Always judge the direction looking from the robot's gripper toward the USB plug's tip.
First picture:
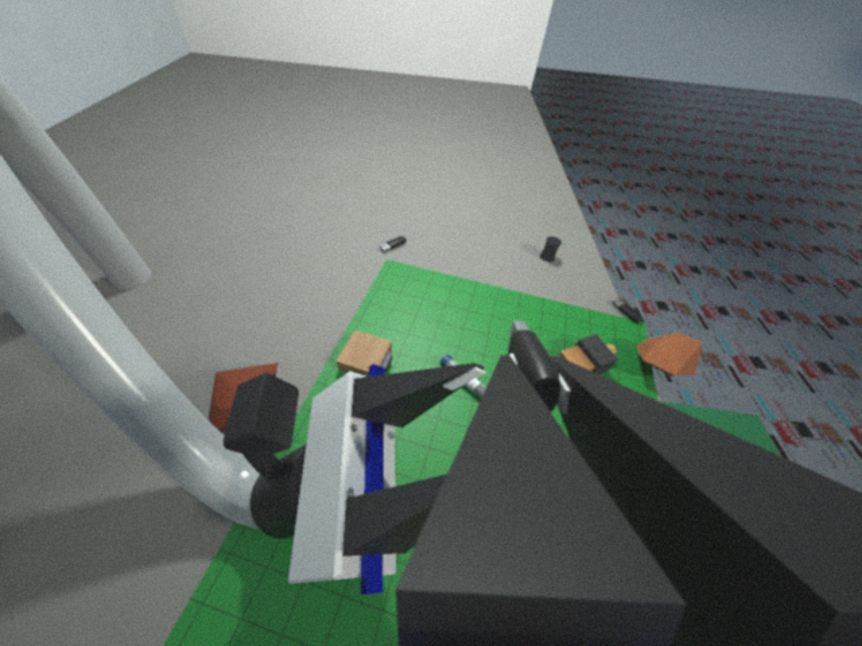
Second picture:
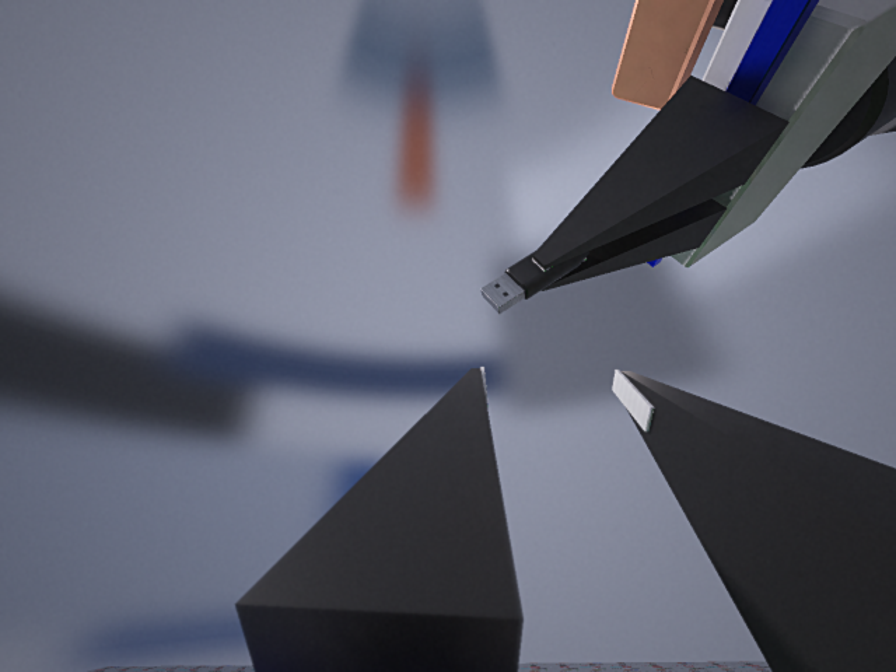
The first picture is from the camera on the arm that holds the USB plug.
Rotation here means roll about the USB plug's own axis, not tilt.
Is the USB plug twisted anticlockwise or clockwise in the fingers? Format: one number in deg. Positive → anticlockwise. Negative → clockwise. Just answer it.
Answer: -6
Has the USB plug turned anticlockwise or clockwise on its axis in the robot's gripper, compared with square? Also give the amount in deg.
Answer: Clockwise, 6°
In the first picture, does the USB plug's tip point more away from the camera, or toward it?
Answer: Away
